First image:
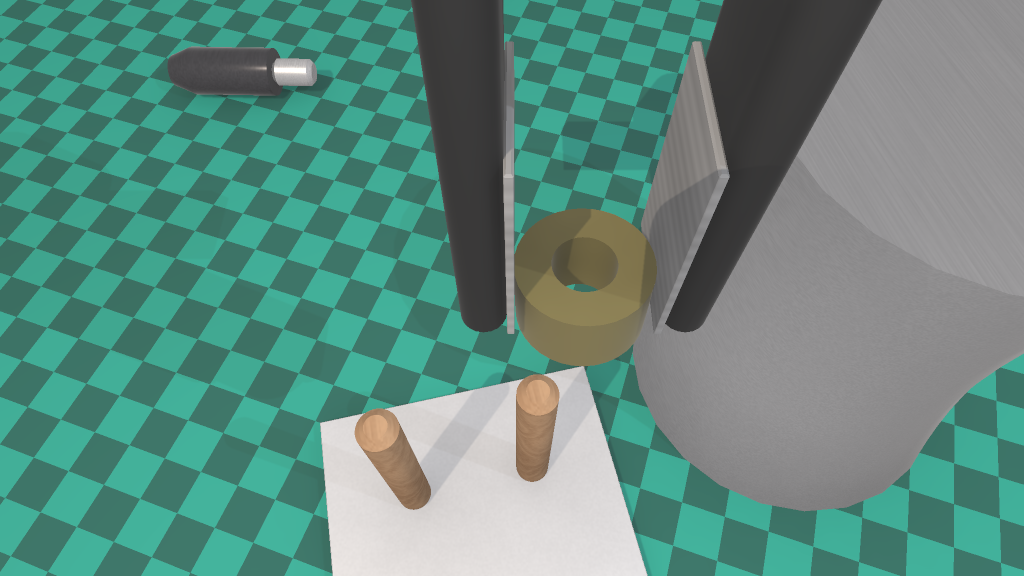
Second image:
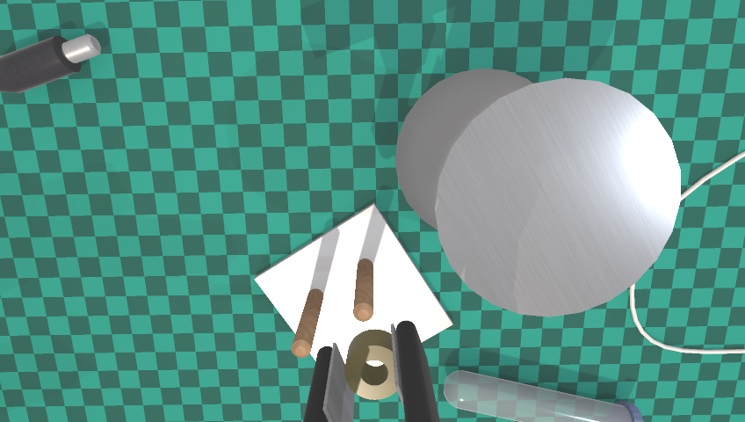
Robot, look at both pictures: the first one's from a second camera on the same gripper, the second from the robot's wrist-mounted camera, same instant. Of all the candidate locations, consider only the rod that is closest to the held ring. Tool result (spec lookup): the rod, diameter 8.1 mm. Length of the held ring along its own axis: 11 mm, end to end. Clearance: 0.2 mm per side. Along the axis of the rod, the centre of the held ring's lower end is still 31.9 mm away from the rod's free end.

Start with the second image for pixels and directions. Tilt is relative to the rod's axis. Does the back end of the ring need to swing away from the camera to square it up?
Yes
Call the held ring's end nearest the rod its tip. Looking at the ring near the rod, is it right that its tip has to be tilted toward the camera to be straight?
Yes
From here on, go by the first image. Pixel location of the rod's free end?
(538, 390)
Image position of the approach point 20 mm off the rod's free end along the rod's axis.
(541, 345)
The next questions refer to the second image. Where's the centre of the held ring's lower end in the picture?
(375, 354)
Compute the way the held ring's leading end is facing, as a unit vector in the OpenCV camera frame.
[0.04, -0.21, 0.98]
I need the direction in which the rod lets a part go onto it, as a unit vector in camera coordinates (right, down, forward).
[0.00, -0.25, 0.97]
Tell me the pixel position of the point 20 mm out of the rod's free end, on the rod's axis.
(362, 340)
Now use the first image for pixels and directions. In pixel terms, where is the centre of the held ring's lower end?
(579, 309)
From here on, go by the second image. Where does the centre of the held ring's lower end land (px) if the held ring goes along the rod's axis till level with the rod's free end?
(374, 310)
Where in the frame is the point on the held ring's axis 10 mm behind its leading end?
(374, 370)
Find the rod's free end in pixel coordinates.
(363, 314)
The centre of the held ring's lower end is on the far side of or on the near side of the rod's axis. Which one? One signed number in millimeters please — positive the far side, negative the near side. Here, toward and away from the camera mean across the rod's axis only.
-1.9
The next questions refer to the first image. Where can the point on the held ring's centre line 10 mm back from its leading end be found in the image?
(584, 269)
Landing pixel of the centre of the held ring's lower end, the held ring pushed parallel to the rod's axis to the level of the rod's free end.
(565, 390)
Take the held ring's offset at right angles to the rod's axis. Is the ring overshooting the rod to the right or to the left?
right
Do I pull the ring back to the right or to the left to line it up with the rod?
left
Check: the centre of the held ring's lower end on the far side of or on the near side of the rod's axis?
far side
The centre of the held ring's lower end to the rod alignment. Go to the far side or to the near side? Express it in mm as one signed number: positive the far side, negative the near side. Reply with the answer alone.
-0.9
